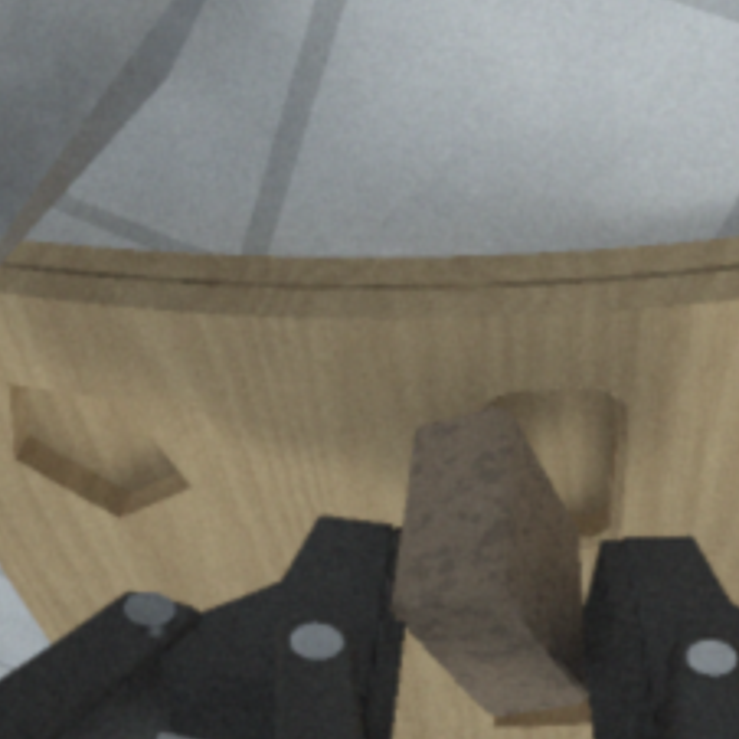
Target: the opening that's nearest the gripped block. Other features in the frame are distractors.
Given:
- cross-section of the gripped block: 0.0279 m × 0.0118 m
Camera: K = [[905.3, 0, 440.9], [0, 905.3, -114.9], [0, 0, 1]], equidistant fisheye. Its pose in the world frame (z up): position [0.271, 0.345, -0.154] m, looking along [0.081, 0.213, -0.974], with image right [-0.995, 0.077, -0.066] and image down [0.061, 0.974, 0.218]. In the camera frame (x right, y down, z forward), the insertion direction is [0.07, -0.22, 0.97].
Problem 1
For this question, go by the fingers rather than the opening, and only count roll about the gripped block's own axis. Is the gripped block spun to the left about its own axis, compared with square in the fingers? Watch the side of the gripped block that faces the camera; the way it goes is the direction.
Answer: yes
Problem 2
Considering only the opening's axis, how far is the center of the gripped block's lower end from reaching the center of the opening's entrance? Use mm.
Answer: 4.6 mm
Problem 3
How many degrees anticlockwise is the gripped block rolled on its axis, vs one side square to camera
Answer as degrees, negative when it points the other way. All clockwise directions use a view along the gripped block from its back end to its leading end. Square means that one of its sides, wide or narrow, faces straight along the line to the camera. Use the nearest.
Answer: 21
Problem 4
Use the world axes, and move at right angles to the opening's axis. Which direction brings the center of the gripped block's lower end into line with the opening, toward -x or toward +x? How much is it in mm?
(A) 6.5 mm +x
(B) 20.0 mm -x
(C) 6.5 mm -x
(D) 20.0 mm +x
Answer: C
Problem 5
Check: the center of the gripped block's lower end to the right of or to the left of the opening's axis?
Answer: left
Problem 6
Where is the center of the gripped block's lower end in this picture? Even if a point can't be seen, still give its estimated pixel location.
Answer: [501, 484]
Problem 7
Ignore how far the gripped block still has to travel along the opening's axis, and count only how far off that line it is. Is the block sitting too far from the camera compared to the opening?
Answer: No
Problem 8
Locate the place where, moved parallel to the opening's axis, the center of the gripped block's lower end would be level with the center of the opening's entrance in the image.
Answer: [501, 457]
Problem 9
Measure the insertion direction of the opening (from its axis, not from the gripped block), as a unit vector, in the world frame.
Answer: [0.00, 0.00, -1.00]
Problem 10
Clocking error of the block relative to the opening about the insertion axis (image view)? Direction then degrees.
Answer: CCW 18 deg
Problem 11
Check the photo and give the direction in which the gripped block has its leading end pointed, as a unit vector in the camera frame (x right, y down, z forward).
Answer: [0.07, -0.22, 0.97]
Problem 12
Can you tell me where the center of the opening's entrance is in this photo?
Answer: [554, 478]
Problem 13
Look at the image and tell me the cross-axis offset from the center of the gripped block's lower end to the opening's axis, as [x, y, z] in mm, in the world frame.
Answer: [-6.5, 4.8, 0.0]
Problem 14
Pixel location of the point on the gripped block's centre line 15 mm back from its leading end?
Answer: [498, 582]
